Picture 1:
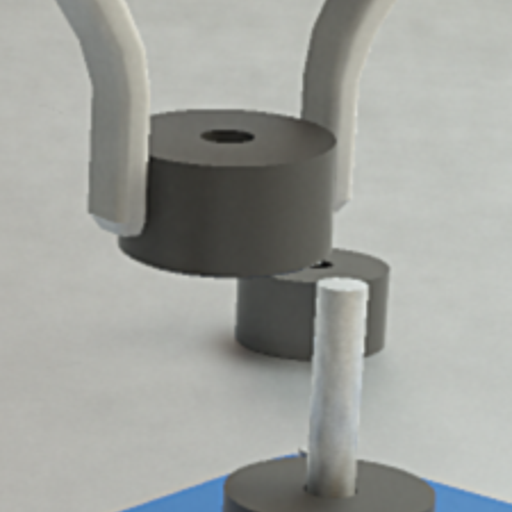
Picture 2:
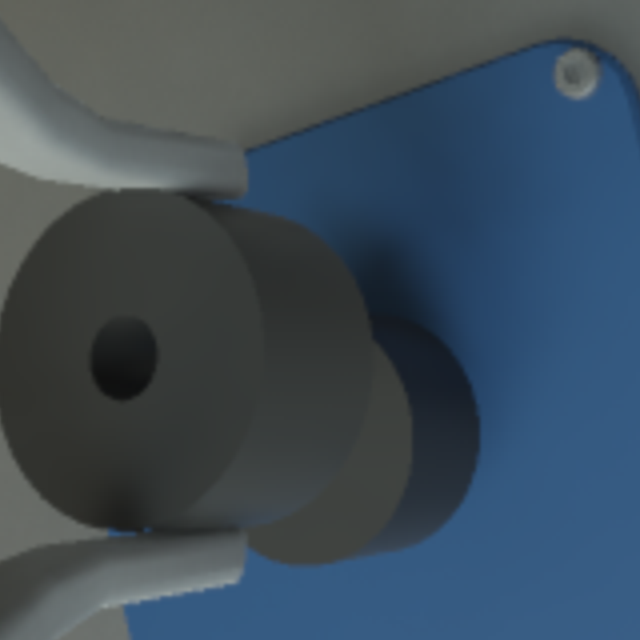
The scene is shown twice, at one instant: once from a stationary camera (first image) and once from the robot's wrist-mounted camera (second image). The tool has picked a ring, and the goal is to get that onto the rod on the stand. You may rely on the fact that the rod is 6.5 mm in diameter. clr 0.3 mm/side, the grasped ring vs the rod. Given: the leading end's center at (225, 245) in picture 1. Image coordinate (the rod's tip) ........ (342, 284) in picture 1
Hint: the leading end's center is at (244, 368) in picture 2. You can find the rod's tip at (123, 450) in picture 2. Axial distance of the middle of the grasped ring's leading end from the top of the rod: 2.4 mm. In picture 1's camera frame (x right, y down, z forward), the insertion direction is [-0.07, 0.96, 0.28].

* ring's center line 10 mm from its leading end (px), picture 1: (226, 172)
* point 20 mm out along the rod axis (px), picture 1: (352, 131)
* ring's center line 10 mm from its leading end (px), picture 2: (165, 361)
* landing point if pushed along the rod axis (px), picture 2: (261, 368)
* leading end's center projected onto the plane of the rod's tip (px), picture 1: (224, 263)

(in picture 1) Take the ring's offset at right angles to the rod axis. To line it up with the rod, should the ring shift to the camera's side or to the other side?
the camera's side

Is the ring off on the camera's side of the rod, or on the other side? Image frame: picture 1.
the other side

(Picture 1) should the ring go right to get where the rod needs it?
yes

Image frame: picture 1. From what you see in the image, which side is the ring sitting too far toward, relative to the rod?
The left

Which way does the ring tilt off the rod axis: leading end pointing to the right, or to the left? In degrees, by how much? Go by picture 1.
right, 1.3 degrees

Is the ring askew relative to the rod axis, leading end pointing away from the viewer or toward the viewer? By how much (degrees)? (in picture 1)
away, 4.2 degrees

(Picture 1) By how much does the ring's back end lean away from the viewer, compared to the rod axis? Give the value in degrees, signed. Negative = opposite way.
-4.2

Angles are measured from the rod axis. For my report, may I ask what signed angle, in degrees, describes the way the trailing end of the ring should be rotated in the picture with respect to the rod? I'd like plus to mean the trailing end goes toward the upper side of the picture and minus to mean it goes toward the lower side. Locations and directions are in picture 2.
-3.7°

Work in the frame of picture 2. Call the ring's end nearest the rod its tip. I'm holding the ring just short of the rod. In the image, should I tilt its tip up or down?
Up
